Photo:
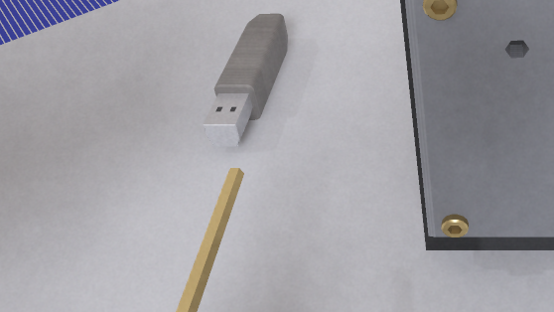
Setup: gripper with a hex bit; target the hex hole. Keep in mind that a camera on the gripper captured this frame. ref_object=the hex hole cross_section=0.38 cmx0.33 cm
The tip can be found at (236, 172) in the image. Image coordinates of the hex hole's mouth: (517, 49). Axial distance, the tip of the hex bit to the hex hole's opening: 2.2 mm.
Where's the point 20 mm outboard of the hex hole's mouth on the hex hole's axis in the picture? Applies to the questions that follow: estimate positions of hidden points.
(522, 136)
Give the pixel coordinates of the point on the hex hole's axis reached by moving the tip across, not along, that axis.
(517, 57)
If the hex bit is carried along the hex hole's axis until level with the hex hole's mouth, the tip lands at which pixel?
(239, 163)
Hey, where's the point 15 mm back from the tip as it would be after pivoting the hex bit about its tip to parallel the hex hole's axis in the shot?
(209, 240)
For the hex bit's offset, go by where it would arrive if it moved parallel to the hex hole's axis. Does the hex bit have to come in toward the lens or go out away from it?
in
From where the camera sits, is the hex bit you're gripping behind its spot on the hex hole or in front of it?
Behind
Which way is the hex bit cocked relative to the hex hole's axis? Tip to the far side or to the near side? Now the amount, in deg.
6 degrees to the far side
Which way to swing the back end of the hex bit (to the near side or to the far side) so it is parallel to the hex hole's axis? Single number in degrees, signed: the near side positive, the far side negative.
-6
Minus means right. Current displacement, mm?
41 mm
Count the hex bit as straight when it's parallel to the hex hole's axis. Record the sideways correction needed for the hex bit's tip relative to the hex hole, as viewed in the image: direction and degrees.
Right, 2°
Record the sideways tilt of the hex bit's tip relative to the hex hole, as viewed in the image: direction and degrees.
Left, 2°
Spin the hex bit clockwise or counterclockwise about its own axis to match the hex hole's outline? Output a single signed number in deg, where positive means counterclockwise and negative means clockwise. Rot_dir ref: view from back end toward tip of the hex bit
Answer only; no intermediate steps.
3
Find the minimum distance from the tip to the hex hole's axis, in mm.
55
